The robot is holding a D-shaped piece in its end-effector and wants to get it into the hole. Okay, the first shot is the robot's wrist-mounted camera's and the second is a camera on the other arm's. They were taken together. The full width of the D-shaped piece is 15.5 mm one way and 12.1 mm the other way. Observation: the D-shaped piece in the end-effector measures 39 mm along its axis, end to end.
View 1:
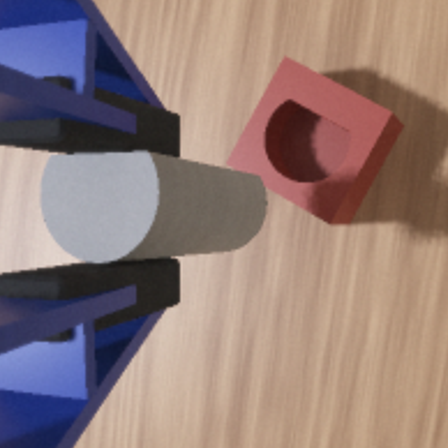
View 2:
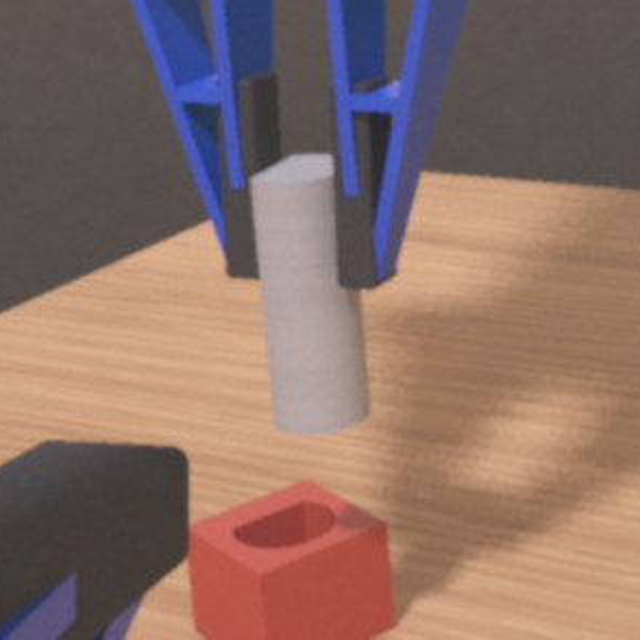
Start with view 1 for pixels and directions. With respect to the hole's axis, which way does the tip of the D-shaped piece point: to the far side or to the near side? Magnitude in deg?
0°

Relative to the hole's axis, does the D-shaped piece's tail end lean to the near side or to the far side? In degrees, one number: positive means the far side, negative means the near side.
0

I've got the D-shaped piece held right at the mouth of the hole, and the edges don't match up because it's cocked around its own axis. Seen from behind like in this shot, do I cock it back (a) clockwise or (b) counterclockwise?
a

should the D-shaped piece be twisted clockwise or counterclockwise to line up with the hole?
clockwise

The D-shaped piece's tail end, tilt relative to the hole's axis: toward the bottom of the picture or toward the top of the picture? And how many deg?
0°

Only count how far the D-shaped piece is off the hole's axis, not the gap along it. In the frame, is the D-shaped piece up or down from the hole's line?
It's down from the line in the frame.

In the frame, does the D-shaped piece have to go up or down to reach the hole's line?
It has to go up in the frame.

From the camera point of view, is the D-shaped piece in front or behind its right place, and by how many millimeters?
Behind, 4.5 mm

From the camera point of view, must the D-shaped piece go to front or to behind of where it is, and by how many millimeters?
To front, 4.5 mm

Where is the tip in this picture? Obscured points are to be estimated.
(221, 203)

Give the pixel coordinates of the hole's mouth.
(306, 138)

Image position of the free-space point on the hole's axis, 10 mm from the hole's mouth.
(292, 131)

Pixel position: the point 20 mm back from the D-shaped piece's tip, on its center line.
(167, 198)

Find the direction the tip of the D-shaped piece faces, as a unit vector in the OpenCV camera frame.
[0.23, 0.02, 0.97]

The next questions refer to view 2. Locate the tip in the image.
(320, 414)

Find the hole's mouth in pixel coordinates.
(284, 524)

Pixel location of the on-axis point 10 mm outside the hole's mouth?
(279, 465)

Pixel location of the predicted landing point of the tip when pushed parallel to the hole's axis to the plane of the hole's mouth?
(333, 556)

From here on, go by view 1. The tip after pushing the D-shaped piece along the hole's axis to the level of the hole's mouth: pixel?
(265, 207)
